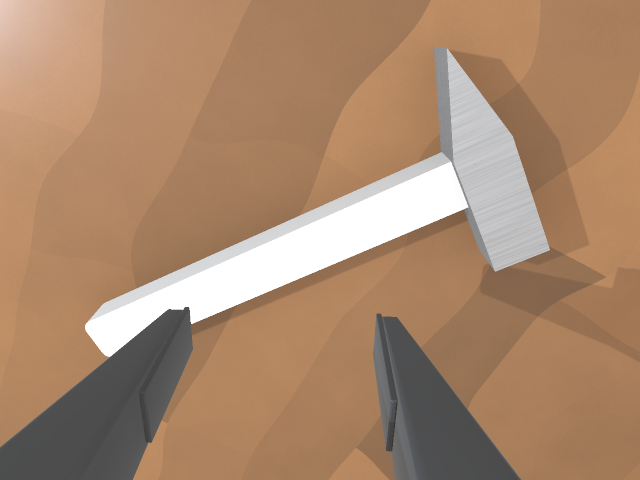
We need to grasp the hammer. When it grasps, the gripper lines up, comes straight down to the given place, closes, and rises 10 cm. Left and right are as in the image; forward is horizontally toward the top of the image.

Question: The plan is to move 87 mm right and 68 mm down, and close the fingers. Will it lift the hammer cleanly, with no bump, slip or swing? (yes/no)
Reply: no

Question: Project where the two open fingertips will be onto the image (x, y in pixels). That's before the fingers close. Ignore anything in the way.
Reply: [457, 237] and [582, 241]
